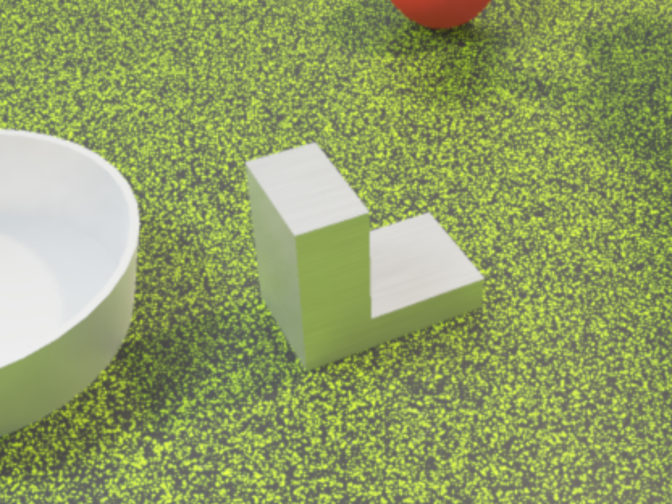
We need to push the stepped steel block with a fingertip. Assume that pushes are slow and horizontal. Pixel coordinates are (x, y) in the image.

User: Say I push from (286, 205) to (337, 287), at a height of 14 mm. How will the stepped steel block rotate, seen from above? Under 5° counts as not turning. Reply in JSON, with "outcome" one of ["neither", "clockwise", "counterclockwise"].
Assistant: {"outcome": "neither"}

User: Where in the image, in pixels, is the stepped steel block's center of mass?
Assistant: (339, 264)

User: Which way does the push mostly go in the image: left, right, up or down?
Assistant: down
